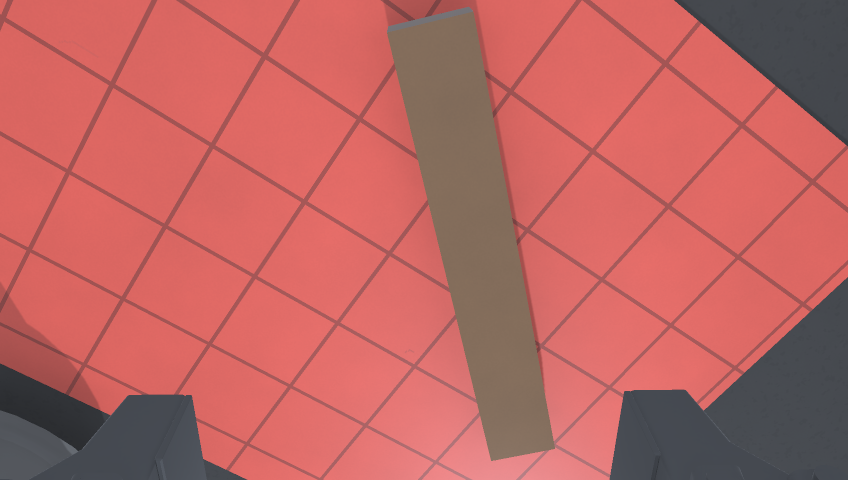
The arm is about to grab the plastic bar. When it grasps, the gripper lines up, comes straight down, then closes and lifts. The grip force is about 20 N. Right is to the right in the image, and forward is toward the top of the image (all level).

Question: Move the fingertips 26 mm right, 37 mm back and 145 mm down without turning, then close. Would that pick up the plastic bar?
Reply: Yes
